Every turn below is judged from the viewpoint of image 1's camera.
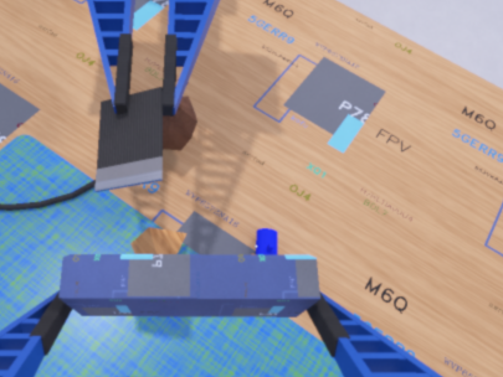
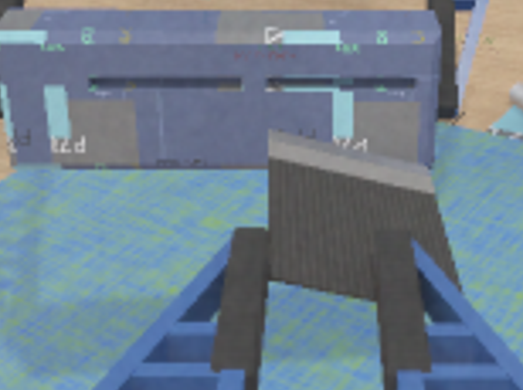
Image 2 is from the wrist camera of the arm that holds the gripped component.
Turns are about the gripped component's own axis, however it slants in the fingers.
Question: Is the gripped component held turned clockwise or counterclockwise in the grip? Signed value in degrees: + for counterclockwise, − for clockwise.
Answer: +15
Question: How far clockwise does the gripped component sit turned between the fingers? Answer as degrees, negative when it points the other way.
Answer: -15
